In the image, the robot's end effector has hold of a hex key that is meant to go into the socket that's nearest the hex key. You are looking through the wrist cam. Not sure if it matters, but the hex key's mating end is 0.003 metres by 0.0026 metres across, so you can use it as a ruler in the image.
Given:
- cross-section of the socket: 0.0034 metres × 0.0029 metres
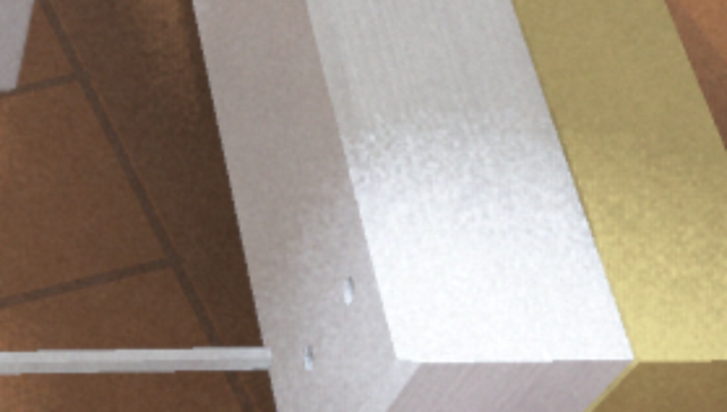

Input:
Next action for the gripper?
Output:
It's lined up and straight, so push it straight in.

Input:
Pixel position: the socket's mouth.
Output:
(308, 357)

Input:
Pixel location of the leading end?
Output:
(268, 358)

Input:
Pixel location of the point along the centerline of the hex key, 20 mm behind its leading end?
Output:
(102, 361)

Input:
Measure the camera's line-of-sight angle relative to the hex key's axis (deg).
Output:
72

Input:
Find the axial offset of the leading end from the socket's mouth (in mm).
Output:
4.8

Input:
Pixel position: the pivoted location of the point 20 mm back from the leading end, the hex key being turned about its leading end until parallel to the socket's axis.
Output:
(102, 361)

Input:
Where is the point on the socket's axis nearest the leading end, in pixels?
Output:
(268, 358)

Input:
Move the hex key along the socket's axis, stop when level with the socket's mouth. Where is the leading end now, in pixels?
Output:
(308, 357)
